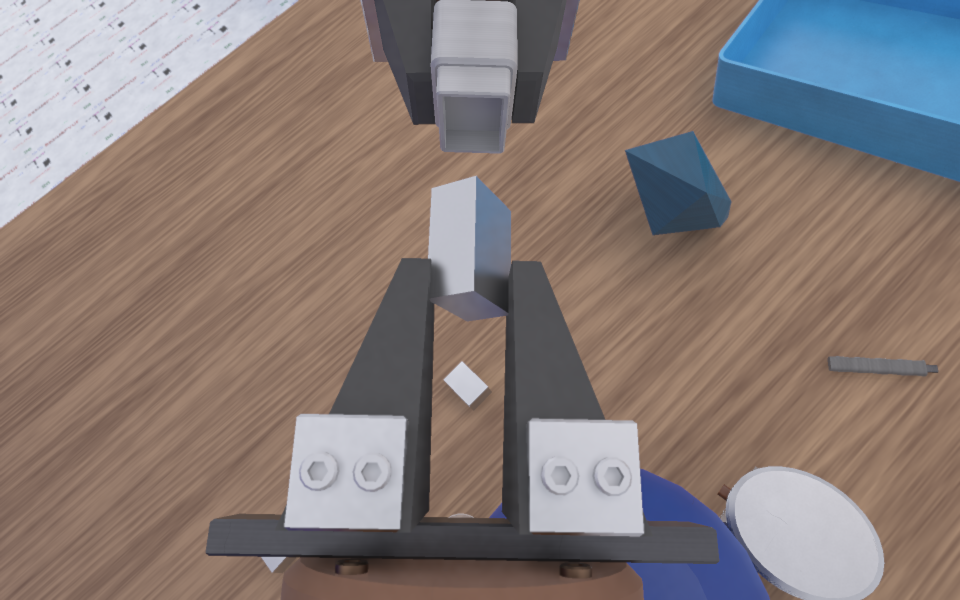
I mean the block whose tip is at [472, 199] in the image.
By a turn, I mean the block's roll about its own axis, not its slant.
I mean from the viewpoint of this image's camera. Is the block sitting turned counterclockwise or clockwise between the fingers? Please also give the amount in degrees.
counterclockwise, 29.7°
